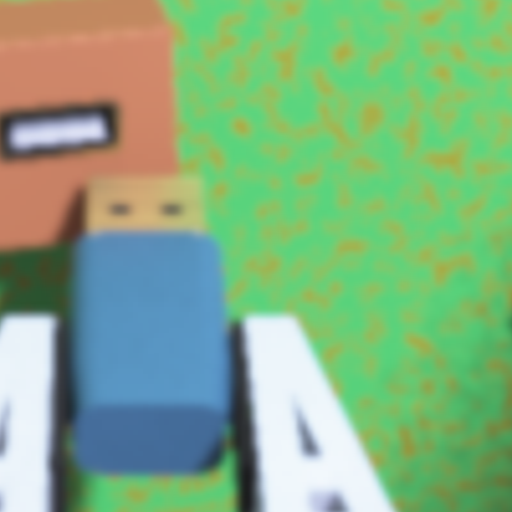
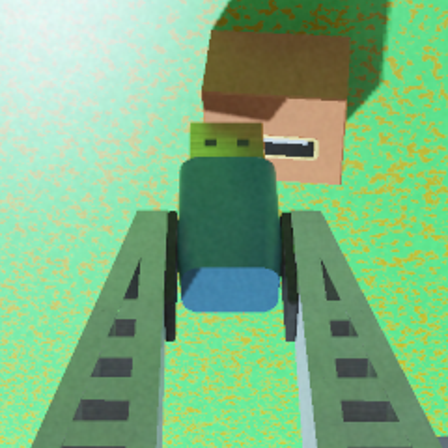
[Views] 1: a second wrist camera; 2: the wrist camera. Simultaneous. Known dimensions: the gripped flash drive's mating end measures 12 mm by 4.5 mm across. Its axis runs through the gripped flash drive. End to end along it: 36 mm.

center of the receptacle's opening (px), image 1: (58, 131)
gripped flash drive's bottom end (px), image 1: (144, 192)
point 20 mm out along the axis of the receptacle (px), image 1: (78, 212)
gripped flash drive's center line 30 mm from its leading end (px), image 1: (149, 394)
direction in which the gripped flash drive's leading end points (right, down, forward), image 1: [0.01, -0.61, 0.80]
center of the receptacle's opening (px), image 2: (278, 147)
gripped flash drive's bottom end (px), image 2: (226, 131)
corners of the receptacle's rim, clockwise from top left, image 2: (242, 136), (314, 140), (313, 157), (243, 153)
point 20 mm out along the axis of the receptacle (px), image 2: (268, 245)
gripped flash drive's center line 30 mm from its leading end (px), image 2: (229, 261)
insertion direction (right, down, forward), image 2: [0.13, -0.77, 0.63]
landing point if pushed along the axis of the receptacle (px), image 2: (227, 119)
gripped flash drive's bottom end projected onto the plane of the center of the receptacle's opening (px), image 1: (141, 181)

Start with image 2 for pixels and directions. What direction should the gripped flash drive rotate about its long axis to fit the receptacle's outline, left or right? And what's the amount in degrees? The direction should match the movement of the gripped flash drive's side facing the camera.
left, 2°

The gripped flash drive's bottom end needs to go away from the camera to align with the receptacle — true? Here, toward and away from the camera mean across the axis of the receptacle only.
yes

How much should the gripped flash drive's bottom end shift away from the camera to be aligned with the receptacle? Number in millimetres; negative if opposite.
6

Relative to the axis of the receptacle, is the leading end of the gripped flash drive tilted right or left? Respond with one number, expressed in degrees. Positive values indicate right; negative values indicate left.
-6

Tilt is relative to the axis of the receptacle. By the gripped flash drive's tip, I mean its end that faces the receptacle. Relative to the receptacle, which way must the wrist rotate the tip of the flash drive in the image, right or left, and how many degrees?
Right, 6 degrees

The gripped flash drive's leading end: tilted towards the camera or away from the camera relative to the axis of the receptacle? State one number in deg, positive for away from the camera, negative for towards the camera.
14
